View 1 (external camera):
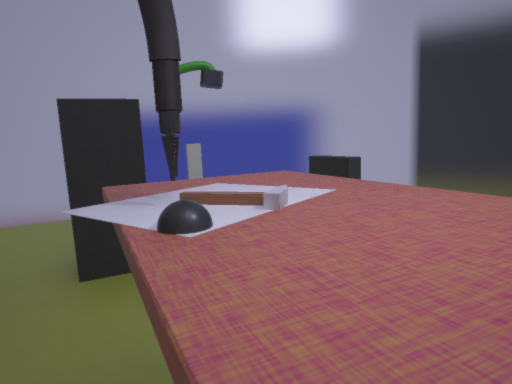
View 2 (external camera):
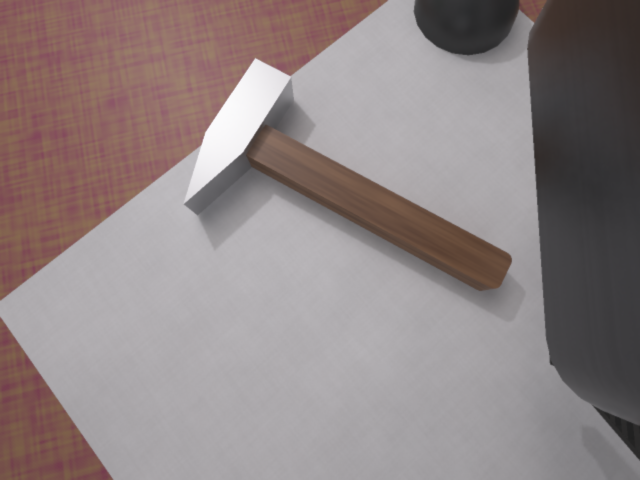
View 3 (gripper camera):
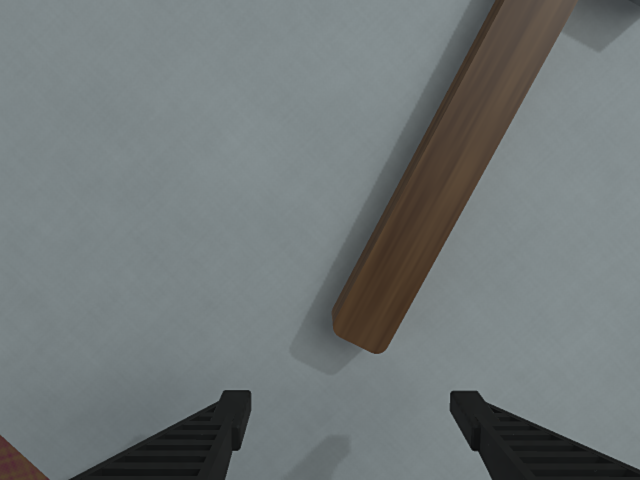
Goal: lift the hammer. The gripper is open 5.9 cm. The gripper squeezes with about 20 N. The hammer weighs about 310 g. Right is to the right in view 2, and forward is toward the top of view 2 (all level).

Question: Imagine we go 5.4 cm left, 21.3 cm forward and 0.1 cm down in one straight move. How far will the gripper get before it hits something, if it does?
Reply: All the way
